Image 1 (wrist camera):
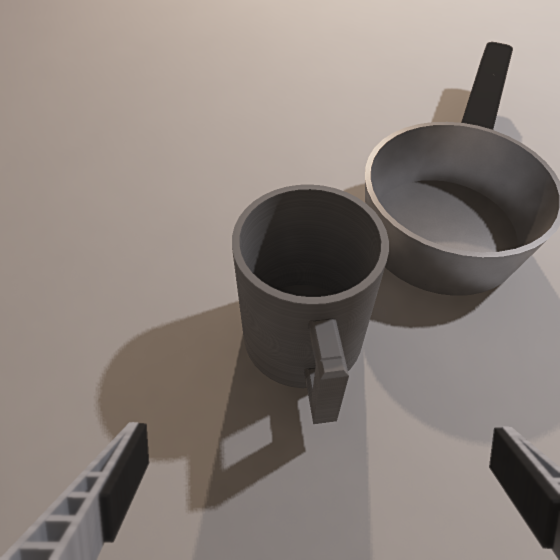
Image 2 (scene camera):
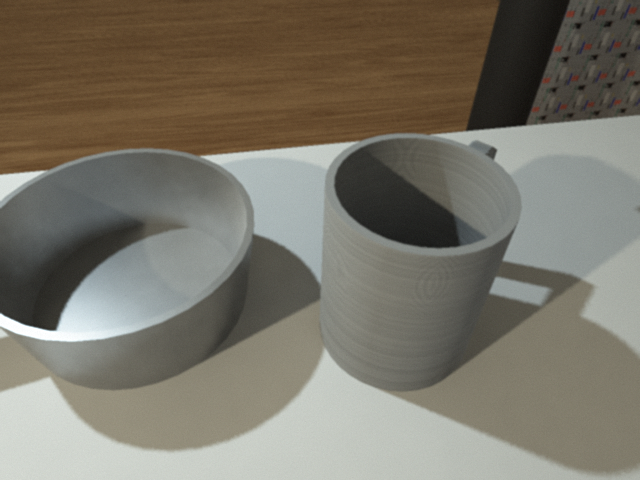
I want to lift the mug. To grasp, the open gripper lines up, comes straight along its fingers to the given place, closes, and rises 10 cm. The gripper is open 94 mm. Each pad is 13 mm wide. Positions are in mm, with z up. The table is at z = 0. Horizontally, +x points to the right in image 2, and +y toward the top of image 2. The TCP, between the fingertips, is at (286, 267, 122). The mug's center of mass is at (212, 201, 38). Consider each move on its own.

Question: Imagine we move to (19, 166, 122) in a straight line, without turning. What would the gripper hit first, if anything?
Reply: Nothing

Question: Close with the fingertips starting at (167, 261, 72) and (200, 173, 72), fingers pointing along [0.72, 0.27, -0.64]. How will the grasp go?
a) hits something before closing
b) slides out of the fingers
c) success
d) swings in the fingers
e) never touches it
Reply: a

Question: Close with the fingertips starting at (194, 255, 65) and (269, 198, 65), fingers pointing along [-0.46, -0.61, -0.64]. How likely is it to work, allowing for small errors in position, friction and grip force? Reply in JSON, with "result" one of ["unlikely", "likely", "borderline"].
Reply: {"result": "likely"}
